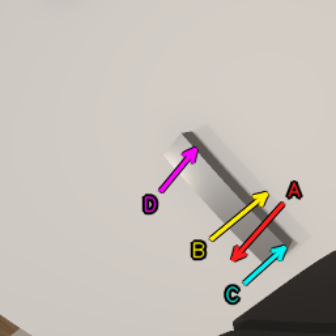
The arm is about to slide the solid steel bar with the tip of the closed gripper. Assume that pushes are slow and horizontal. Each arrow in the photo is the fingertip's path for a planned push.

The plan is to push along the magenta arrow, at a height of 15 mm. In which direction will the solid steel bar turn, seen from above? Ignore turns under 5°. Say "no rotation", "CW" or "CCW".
CW
